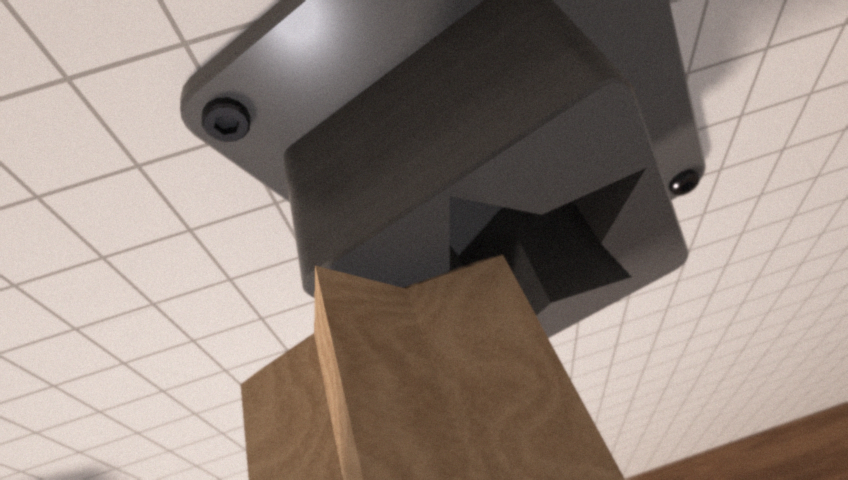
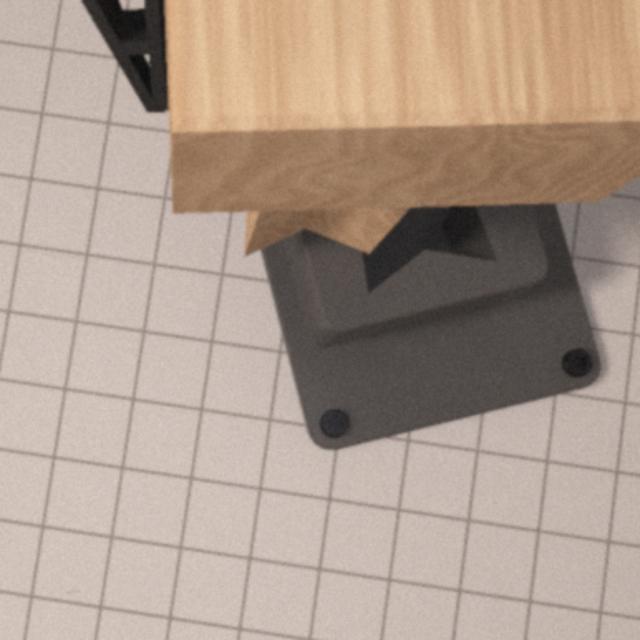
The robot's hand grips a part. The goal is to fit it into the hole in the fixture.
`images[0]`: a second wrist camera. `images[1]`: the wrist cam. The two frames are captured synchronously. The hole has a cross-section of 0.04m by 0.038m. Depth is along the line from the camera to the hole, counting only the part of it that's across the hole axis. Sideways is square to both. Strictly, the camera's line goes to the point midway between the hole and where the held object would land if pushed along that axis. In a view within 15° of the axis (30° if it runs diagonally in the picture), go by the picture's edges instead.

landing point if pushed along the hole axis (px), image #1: x=382, y=320
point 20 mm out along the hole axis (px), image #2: x=436, y=152

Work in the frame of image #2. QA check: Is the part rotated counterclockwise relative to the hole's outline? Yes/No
No
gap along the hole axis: 2.0 mm
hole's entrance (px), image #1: x=522, y=273
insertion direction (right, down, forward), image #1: [-0.26, -0.73, 0.63]

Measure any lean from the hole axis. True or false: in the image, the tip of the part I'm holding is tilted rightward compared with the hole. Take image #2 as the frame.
False

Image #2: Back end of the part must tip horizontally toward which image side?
Left
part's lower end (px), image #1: x=385, y=333
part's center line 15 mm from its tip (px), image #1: x=417, y=438
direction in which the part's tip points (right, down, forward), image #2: [-0.03, 0.09, 1.00]
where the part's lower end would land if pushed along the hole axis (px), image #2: x=300, y=177
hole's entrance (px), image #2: x=409, y=190
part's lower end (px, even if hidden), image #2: x=301, y=173
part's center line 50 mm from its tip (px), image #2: x=359, y=40
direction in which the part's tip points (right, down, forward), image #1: [-0.30, -0.71, 0.64]

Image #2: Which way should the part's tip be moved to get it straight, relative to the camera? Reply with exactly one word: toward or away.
away

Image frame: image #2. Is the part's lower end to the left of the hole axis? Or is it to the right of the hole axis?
left

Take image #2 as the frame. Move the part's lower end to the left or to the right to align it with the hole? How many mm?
right, 19.2 mm
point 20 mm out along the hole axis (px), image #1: x=589, y=407
